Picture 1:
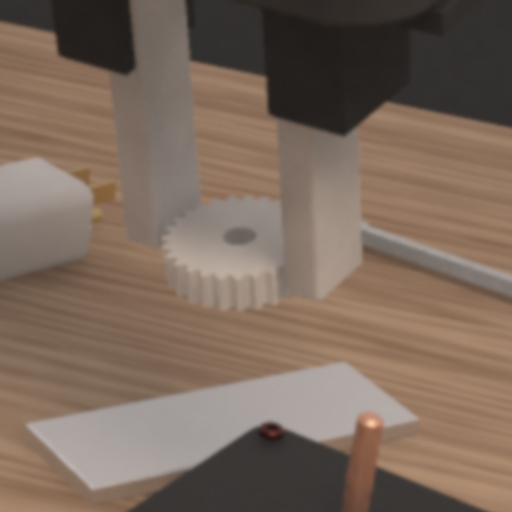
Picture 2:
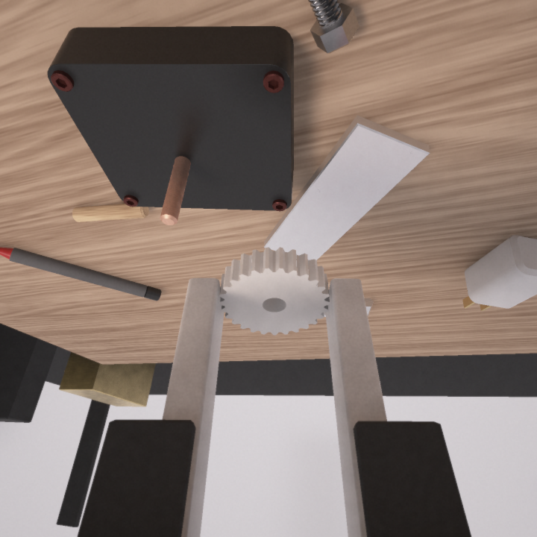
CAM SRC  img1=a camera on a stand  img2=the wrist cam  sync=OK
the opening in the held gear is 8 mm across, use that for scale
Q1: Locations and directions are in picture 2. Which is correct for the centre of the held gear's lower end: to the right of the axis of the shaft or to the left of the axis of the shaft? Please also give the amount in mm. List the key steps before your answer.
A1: Leading end at (274, 284), shaft at (168, 221)
Gap along the axis ≈ 22.9 mm
Pushed straight on, it lands at (278, 230)
Its miss has a component of 110.6 px right
Scale that way ≈ 2.69 px/mm
Offset = 110.6 / 2.69 = 41.1 mm
Final answer: Right, 41.1 mm
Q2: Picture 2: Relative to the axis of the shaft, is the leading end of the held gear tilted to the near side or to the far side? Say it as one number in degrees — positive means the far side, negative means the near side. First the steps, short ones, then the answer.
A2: If it were straight, the held gear would be seen about 63° from end-on
It's seen about 50° from end-on
Its back end leans 63 - 50 = 13° to the near side, so its leading end points to the far side
Final answer: 13
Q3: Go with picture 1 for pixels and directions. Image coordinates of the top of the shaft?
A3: (371, 416)
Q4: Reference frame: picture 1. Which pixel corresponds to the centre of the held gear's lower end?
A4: (241, 267)
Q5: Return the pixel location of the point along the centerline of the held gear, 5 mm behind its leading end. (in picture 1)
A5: (240, 250)
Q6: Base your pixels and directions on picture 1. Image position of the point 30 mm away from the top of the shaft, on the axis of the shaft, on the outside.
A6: (391, 301)
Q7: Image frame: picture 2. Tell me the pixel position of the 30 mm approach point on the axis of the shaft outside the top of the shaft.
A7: (150, 293)
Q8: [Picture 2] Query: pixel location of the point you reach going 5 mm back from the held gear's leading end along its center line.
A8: (274, 296)
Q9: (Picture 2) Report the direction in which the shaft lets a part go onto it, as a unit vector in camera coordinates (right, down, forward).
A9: [0.08, -0.88, 0.47]
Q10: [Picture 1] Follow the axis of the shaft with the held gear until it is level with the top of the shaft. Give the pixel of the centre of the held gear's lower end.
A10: (229, 352)
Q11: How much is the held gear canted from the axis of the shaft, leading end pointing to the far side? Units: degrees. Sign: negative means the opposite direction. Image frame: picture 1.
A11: 9
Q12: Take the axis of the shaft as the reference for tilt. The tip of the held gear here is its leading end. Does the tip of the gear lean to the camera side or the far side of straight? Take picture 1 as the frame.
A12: It leans to the far side, by 9°.
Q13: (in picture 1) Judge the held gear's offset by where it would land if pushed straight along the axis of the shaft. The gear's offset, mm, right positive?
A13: -35.9 mm
